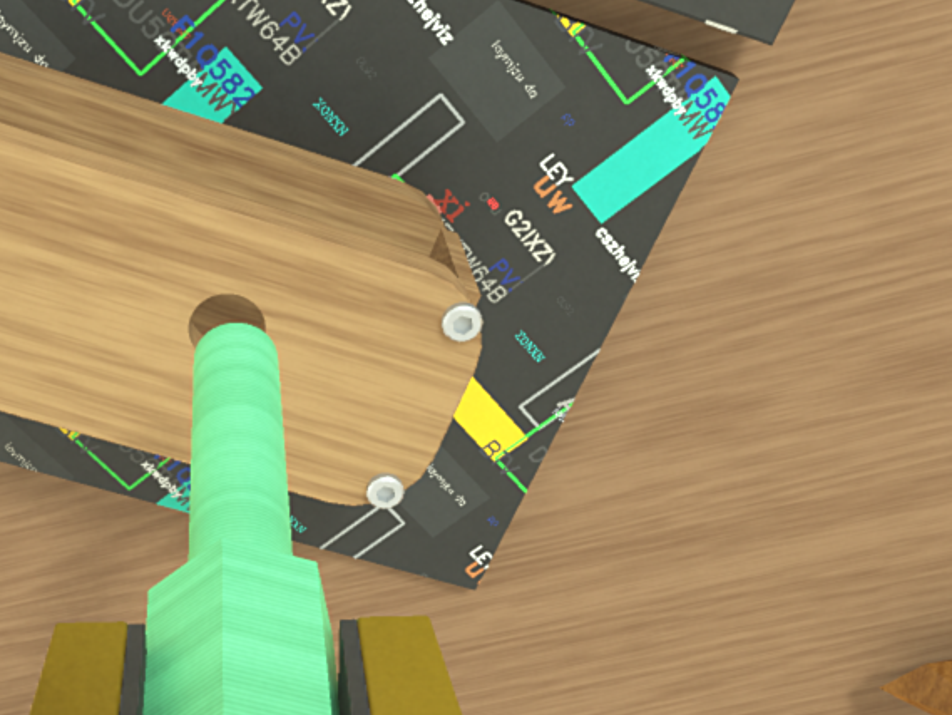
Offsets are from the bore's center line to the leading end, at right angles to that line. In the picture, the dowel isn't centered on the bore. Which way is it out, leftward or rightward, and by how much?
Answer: Rightward, 1.1 mm
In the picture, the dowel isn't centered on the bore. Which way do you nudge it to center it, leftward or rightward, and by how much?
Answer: Leftward, 1.1 mm
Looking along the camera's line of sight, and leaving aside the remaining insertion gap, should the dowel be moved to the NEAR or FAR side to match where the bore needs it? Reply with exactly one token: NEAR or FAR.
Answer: FAR
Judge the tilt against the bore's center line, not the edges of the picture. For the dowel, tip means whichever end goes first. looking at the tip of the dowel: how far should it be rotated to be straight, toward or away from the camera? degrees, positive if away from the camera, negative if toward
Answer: +3°
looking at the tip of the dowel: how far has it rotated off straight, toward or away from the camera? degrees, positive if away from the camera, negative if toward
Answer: -3°
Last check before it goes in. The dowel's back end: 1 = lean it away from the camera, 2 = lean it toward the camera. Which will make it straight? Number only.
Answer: 2
